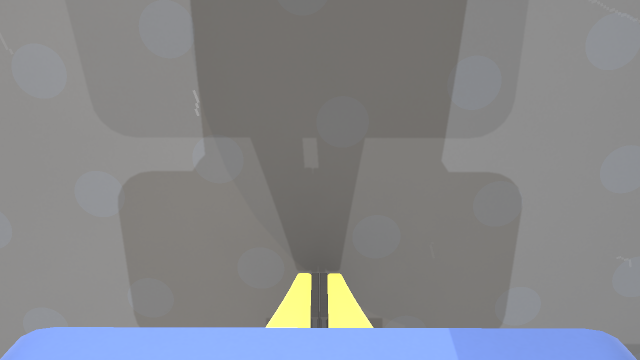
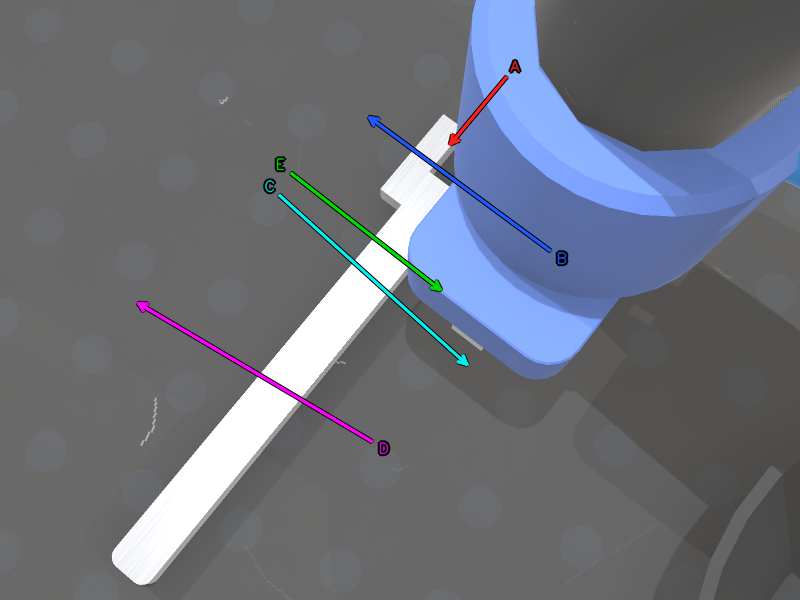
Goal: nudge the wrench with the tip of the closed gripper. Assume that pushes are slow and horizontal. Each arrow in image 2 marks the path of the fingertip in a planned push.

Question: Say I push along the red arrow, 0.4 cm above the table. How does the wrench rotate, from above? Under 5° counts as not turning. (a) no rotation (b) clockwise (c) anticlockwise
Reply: a

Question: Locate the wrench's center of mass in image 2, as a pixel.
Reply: [330, 329]
